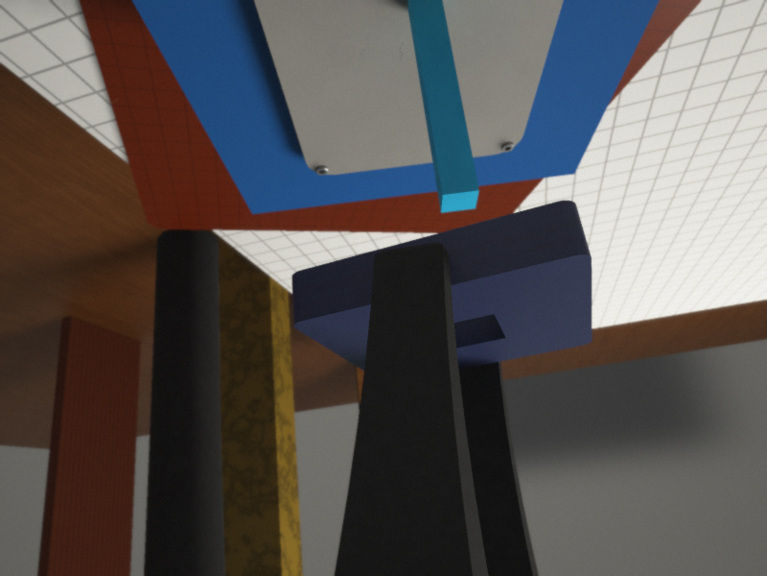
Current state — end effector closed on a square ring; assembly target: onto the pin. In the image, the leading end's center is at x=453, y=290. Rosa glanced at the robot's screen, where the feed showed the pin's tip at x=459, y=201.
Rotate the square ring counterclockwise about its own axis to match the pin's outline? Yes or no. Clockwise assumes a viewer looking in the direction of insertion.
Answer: No
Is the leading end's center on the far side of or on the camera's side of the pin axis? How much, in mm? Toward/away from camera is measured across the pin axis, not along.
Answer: Camera's side, 7.3 mm
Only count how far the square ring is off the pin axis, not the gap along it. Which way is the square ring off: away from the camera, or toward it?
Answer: toward
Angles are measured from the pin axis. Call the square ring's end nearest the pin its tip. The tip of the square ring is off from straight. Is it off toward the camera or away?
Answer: away
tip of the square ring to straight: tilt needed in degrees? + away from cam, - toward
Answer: -3°
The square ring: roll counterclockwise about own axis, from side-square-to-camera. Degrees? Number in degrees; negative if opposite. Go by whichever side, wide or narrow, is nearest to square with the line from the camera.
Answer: 9
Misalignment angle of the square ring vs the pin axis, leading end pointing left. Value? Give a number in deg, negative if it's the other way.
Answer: 1
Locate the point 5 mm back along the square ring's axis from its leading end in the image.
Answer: x=457, y=312
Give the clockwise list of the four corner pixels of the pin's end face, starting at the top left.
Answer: x=442, y=194, x=479, y=190, x=475, y=208, x=441, y=212
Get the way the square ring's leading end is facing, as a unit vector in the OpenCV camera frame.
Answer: [-0.10, -0.92, 0.39]
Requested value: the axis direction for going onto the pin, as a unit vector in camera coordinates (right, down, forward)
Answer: [-0.10, -0.93, 0.34]
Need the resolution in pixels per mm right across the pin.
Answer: 4.4
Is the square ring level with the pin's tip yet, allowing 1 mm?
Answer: No
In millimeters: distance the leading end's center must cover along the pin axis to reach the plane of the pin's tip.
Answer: 24.0 mm
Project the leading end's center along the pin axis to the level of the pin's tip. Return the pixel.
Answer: x=437, y=189
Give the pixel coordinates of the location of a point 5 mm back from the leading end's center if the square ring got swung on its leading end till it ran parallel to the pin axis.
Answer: x=457, y=313
